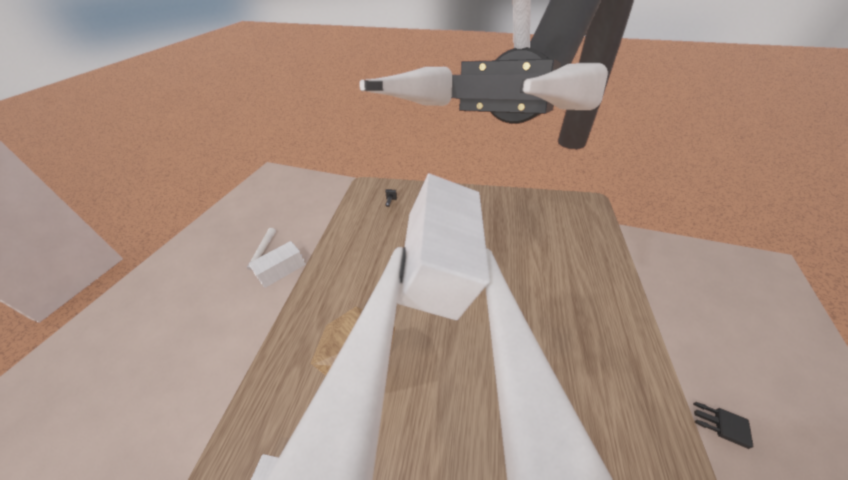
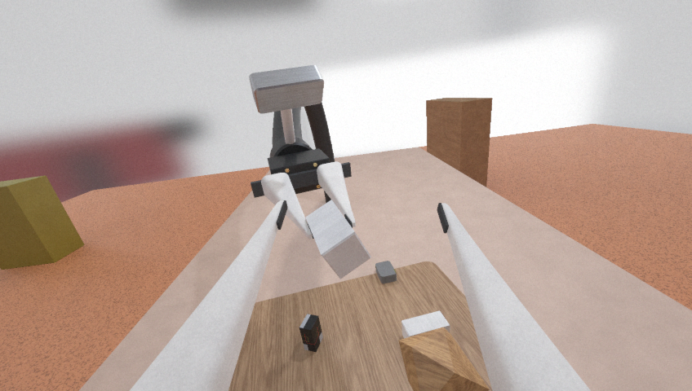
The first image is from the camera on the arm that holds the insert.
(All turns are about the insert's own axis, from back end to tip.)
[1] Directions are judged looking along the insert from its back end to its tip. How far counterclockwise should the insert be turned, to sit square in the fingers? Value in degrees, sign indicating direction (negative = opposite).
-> 22.9
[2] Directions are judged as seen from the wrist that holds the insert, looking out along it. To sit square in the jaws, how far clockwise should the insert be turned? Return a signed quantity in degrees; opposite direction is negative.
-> -22.9
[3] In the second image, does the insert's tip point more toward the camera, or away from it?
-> Toward
